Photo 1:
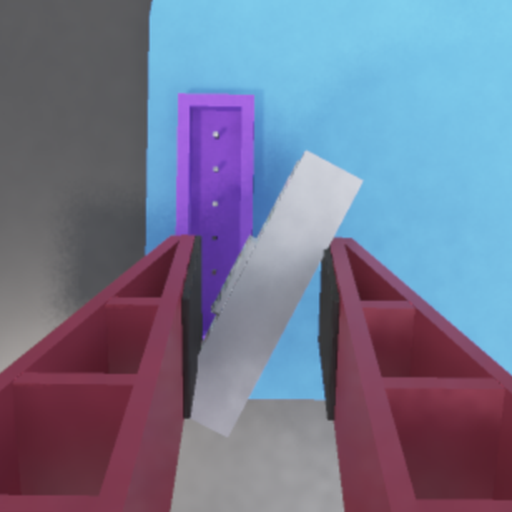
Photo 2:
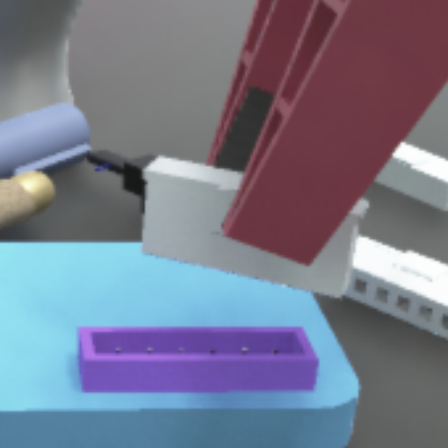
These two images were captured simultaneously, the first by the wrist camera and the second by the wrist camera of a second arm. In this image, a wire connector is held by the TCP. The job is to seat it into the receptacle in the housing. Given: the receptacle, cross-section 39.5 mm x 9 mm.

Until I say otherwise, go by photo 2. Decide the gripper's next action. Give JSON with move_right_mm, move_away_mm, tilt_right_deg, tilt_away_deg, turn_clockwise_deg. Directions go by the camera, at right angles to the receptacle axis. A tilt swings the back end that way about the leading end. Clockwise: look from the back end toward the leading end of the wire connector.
{"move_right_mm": -7.4, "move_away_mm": -10.5, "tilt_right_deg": -1, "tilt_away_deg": -1, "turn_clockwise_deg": -27}
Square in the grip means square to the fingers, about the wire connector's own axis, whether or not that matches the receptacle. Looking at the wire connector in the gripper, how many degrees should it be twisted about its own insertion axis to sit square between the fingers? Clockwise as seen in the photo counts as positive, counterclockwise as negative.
-26.9°
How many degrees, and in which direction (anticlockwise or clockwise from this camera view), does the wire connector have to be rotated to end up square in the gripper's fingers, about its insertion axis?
26.9°, anticlockwise
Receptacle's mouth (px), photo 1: (214, 220)
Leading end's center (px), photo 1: (263, 282)
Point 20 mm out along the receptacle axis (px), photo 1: (208, 221)
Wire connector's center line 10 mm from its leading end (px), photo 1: (265, 288)
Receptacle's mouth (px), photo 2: (198, 342)
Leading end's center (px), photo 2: (245, 268)
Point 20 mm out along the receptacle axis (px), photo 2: (207, 244)
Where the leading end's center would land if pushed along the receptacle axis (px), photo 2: (239, 321)
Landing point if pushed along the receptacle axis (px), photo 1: (262, 277)
